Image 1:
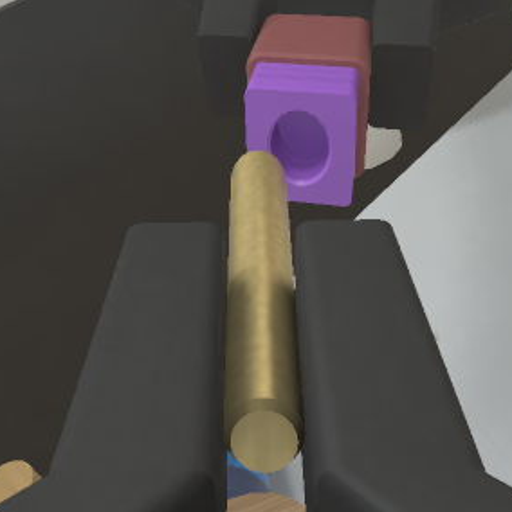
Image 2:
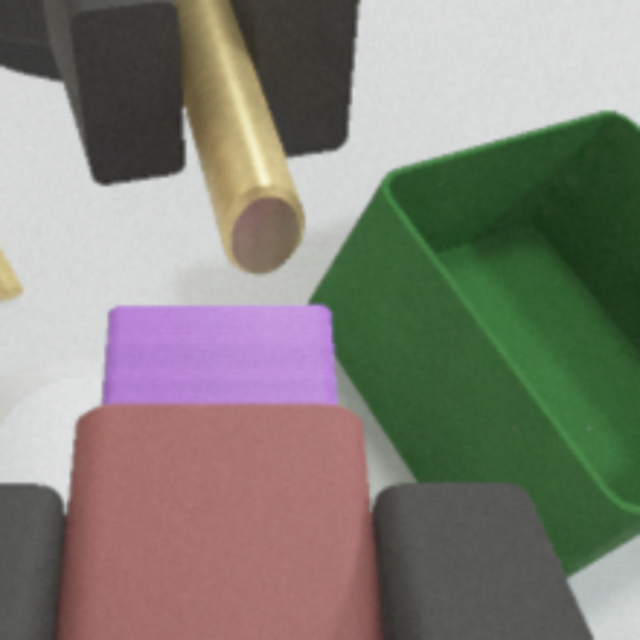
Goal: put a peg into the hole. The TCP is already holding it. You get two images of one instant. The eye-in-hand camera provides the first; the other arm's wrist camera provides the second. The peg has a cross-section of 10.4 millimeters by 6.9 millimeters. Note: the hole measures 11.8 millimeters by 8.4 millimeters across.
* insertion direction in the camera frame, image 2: [0.00, 0.76, -0.66]
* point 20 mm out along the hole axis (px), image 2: (218, 180)
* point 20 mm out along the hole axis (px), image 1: (276, 245)
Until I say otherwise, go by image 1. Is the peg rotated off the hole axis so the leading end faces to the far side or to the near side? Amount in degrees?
1° to the near side
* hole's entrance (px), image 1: (299, 149)
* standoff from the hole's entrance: 11 mm
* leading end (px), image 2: (265, 236)
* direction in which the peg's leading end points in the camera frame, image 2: [0.19, 0.69, -0.69]
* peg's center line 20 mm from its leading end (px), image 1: (261, 310)
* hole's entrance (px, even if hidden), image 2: (218, 379)
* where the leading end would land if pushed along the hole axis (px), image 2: (269, 359)
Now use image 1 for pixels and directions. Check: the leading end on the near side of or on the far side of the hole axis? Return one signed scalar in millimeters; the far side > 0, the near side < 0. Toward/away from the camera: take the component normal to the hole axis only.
-2
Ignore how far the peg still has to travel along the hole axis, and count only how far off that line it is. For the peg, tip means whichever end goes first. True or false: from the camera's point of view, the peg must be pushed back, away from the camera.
True
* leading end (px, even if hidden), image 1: (258, 179)
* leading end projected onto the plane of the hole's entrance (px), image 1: (273, 131)
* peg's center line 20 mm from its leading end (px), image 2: (216, 82)
